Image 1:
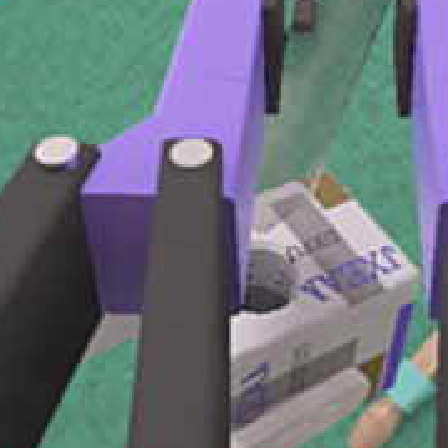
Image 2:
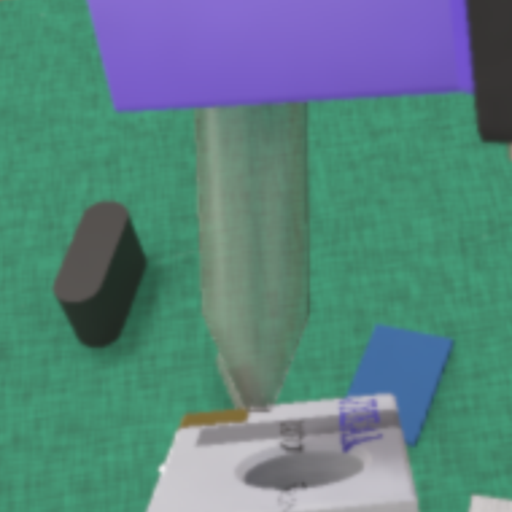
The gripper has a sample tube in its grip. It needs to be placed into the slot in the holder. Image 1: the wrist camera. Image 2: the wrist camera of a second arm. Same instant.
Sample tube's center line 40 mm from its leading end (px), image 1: (321, 60)
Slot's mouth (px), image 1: (258, 276)
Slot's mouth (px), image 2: (303, 463)
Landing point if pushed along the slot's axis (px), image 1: (256, 253)
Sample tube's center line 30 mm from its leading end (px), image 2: (253, 164)
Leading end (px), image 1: (259, 227)
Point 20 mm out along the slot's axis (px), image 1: (266, 197)
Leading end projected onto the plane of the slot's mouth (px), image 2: (265, 460)
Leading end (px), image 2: (258, 410)
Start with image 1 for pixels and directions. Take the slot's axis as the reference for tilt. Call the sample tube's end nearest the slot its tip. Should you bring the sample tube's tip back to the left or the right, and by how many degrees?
The right, 10°
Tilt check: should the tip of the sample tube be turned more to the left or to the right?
right
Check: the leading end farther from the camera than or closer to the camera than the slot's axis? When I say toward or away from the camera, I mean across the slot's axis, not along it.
Farther
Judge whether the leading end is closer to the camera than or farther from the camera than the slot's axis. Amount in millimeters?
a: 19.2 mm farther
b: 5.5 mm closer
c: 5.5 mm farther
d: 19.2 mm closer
c
